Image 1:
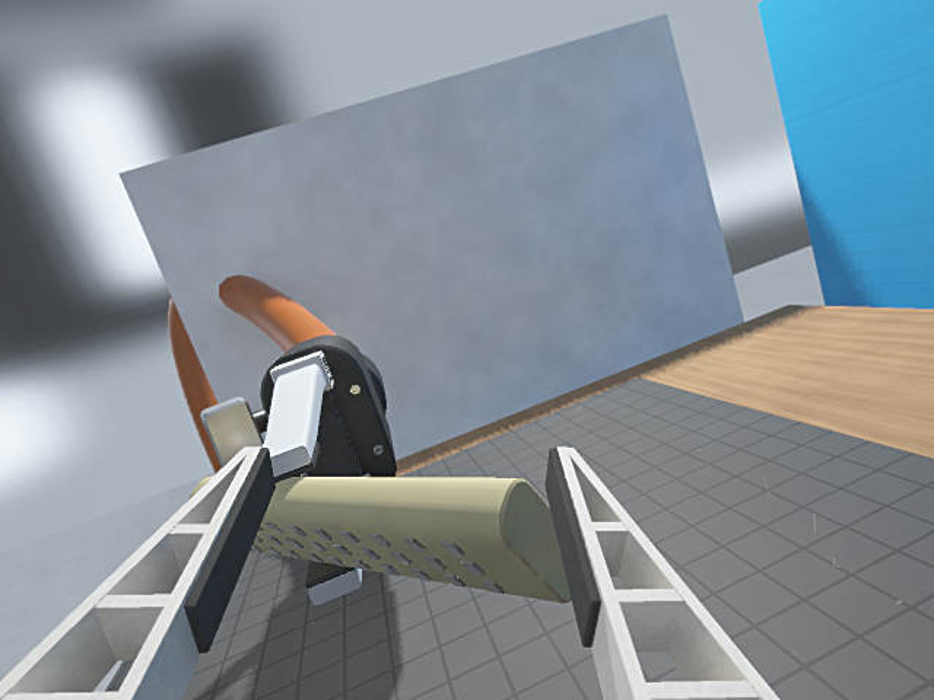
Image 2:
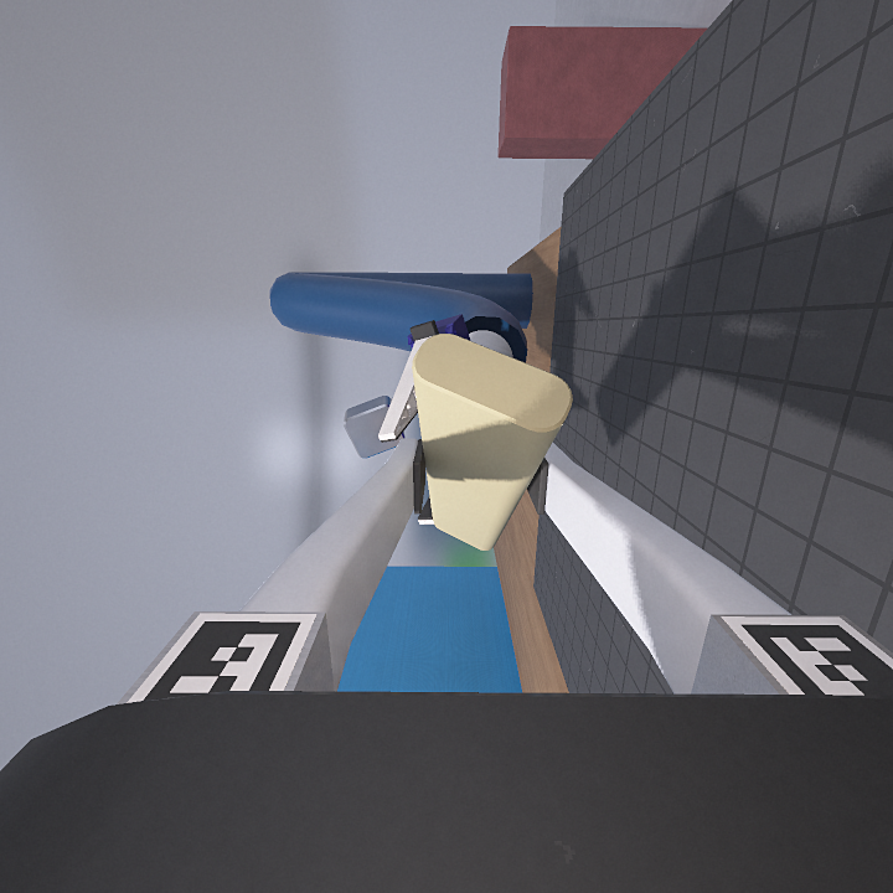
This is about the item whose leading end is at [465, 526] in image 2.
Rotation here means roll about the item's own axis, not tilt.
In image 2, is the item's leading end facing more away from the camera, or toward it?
Away
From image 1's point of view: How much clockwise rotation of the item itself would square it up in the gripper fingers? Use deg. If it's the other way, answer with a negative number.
26
